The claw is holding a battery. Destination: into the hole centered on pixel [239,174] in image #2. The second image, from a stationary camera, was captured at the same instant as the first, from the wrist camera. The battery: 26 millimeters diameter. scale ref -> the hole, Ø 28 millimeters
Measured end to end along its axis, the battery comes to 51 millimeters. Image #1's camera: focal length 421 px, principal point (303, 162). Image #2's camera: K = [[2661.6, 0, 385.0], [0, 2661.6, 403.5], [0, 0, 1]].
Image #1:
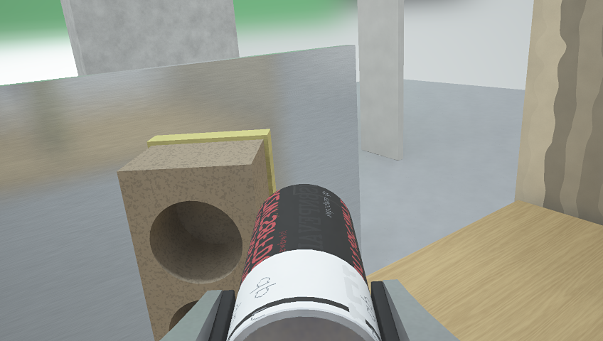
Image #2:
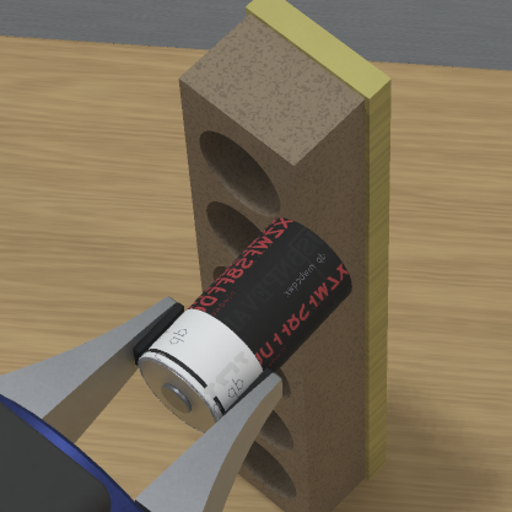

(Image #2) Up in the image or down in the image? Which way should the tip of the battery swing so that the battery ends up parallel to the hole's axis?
Down
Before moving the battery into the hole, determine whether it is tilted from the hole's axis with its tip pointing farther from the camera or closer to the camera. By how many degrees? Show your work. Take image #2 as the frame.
Tip at (312, 256)
50 mm back along its center line: (178, 396)
If it were straight, that would be at (171, 391)
The difference has a component of 1.1 px closer to the camera
At about 1.25 px/mm, that's 1.1 / 1.25 = 0.9 mm
Its back end leans asin(0.9 / 50) = 1° that way, so its tip points farther from the camera
Final answer: Farther, 1 degree
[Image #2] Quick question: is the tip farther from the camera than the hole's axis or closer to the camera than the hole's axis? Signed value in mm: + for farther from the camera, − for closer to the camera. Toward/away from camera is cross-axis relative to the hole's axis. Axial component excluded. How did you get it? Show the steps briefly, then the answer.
Image #2: tip at (312, 256), hole at (239, 174)
Image #1: tip at (303, 228), hole at (196, 243)
Let g be the gap along the axis, d the offset away from image #2's camera, and s the offset downward in image #2
s ≈ 27.2 mm
In image #2 it looks 0.8 mm out along the axis: 0.93 g + 0.37 d - 0.01 s = 0.8
In image #1 it looks -16.1 mm out along the axis: 0.55 g + 0.82 d - 0.15 s = -16.1
Solving: g = 9.5 mm, d = -21.0 mm
Final answer: -21.0
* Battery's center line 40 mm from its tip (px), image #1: (304, 334)
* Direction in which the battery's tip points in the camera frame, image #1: [0.00, -0.32, 0.95]
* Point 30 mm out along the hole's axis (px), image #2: (157, 250)
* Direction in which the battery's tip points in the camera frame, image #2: [0.63, -0.69, 0.36]
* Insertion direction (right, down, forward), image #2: [0.66, -0.66, 0.35]
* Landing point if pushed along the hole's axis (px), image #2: (337, 232)
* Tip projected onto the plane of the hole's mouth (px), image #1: (305, 213)
